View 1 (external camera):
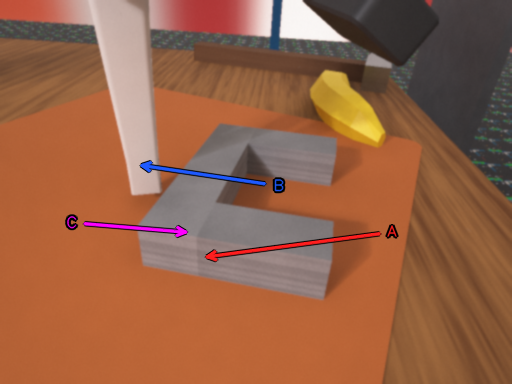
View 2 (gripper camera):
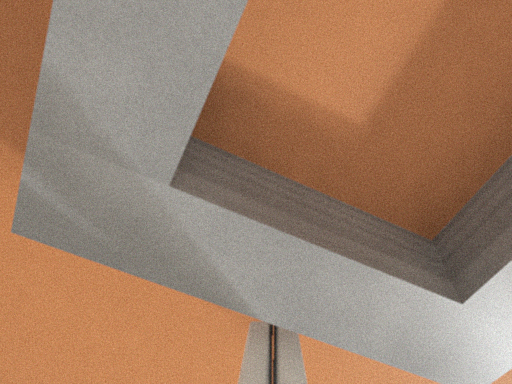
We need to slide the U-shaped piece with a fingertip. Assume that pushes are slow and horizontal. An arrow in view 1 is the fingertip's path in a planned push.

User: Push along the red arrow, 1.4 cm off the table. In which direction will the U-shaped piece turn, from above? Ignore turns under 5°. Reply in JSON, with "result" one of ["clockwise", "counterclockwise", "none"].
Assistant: {"result": "clockwise"}
